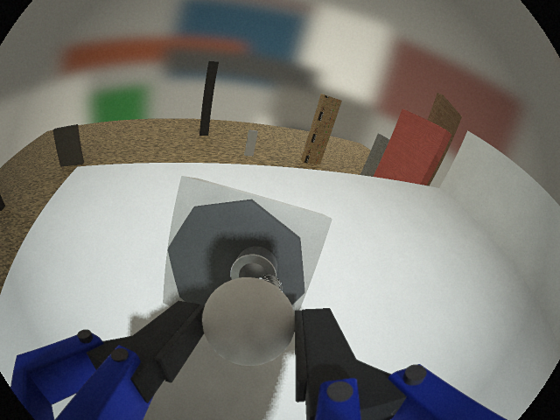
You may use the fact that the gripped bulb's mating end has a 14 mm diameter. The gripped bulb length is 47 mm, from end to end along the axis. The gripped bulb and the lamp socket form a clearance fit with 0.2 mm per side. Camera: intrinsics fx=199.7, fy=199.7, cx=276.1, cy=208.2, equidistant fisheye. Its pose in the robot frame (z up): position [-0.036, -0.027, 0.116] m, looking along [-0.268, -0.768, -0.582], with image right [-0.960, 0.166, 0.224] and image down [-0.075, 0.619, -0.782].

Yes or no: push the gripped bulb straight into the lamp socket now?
No. Swing the gripped bulb's tail end 9° right and 3° away from the camera, pivoting on its leading end. Shift the gripped bulb 8.6 mm left and 1.6 mm toward the camera. Then slide it straight in.
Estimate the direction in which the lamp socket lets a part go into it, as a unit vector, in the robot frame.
[-0.29, -0.81, -0.51]
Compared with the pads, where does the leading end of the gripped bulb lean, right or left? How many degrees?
right, 6°
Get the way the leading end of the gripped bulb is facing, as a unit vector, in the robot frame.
[-0.43, -0.73, -0.53]
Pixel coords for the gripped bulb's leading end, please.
(268, 287)
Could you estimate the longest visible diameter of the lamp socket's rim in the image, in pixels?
29 px
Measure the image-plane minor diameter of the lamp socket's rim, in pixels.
26 px
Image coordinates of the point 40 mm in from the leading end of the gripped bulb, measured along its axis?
(240, 334)
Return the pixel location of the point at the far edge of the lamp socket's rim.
(250, 288)
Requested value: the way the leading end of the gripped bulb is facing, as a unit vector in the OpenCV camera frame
[0.17, 0.00, 0.98]
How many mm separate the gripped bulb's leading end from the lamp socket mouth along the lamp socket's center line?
4.5 mm
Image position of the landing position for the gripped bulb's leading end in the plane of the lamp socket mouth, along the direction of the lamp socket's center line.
(269, 283)
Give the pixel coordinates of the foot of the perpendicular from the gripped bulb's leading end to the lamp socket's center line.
(251, 280)
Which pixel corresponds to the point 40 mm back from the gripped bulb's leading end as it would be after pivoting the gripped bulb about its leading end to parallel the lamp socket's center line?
(260, 344)
